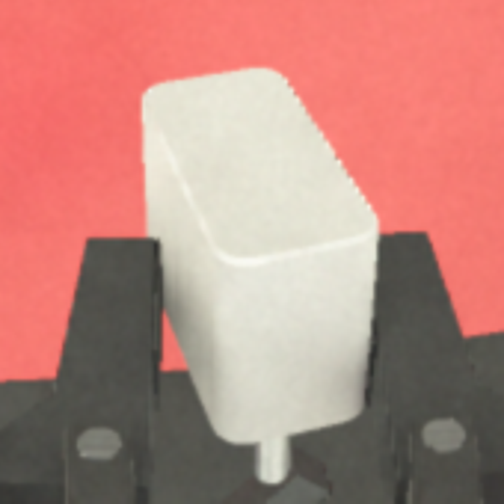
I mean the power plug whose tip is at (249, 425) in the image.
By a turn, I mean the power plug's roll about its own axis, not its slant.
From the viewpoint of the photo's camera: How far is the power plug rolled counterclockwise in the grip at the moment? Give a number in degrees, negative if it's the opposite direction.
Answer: 15.8
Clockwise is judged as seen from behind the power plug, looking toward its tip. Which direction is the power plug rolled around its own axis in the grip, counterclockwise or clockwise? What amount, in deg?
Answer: Counterclockwise, 15.8 degrees
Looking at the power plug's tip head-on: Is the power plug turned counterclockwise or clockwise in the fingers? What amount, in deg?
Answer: Clockwise, 15.8 degrees
